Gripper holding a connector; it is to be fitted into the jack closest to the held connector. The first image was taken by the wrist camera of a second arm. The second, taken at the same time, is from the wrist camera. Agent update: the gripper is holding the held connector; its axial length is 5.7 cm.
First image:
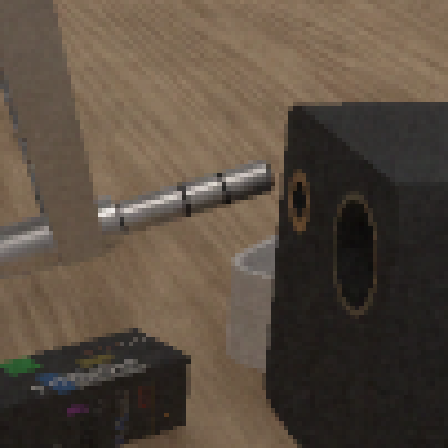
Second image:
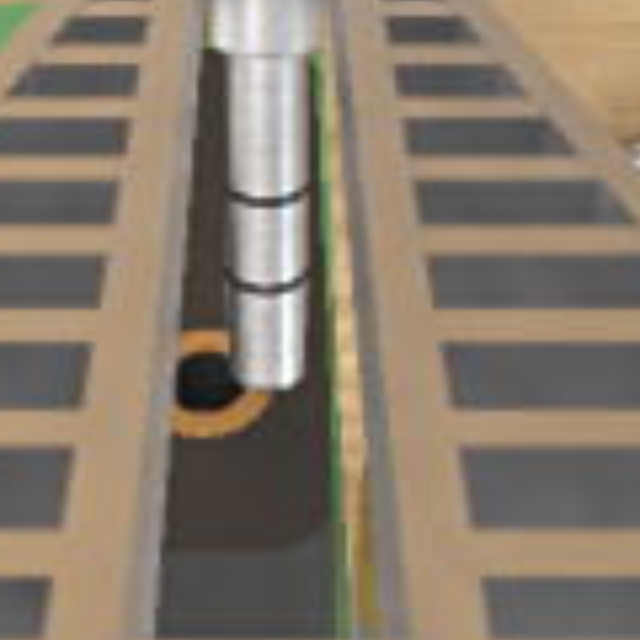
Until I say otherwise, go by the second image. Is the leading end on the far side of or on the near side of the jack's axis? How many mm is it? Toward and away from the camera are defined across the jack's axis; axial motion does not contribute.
near side, 3.8 mm
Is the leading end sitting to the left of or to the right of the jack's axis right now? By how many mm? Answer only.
right, 5.0 mm
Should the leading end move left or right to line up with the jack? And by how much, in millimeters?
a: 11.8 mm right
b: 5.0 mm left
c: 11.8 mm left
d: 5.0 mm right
b
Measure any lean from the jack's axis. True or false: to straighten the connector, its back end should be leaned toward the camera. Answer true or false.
true
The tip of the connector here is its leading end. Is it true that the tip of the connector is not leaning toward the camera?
No
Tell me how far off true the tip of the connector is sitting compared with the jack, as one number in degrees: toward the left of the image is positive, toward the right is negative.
2.5°
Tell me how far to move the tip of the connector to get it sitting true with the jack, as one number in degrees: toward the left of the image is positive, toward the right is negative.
-2.5°
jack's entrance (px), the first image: (299, 201)
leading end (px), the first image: (270, 174)
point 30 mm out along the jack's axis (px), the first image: (141, 205)
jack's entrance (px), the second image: (206, 381)
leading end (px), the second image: (266, 377)
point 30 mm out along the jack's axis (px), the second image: (190, 104)
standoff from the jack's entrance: 4.3 mm
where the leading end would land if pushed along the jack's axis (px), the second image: (268, 414)
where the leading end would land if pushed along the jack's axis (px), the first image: (292, 174)
